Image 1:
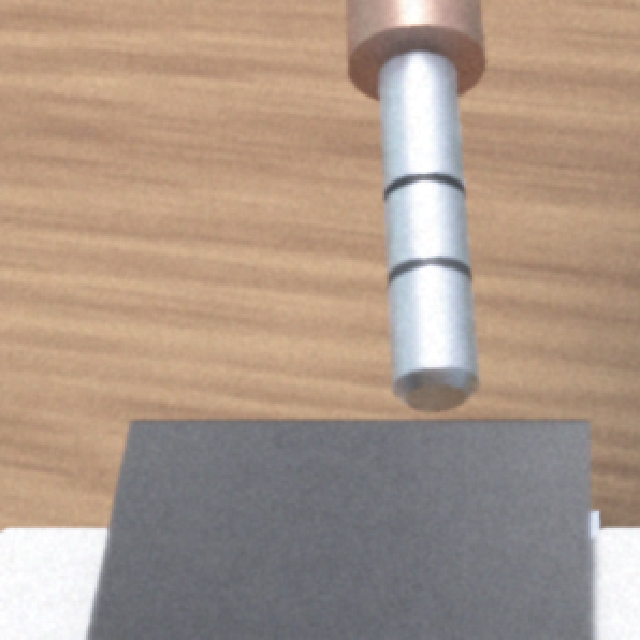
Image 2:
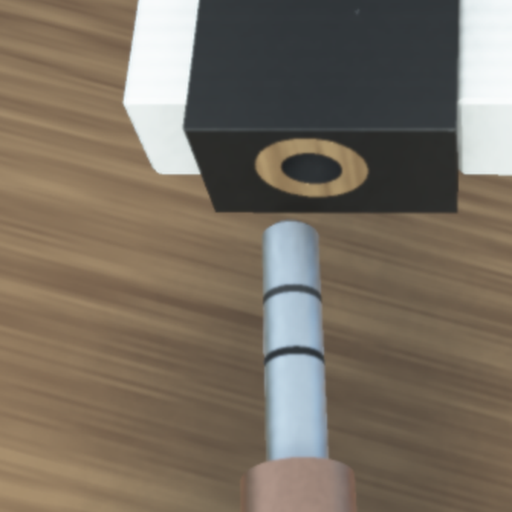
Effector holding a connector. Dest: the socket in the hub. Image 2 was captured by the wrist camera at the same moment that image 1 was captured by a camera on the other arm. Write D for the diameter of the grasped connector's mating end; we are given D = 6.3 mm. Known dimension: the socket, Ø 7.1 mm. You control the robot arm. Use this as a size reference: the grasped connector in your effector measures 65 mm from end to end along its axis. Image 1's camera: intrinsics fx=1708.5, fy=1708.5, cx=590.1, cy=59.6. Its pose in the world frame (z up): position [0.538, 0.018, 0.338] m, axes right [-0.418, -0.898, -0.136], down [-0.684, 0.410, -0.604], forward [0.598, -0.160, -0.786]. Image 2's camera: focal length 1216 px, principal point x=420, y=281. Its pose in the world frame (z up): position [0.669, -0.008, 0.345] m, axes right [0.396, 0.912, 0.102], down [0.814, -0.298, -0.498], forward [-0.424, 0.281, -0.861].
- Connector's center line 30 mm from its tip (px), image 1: x=417, y=66
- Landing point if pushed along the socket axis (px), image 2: x=294, y=174
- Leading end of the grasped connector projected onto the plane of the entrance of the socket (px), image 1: x=430, y=490
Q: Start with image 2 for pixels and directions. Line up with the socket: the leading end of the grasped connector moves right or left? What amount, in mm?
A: Right, 1.9 mm
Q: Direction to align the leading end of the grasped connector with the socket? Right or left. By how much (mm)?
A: Right, 1.9 mm
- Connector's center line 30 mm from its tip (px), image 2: x=298, y=479
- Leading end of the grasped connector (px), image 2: x=290, y=230
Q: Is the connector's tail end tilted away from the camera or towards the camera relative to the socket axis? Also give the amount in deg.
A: Towards, 6°
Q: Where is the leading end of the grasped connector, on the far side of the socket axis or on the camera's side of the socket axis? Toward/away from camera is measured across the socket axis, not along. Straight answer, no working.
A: Far side
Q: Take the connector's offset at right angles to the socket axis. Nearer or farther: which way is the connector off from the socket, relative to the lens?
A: Farther
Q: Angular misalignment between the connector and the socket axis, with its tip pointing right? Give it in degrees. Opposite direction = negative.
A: -5
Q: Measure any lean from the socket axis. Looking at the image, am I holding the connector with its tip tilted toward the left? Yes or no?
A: Yes
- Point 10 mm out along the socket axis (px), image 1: x=407, y=356
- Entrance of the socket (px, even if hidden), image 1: x=397, y=480
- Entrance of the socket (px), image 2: x=311, y=168
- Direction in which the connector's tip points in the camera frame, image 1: [0.11, 0.79, -0.60]
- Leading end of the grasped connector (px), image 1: x=436, y=398
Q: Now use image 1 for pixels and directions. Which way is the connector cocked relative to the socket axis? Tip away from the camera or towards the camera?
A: Away
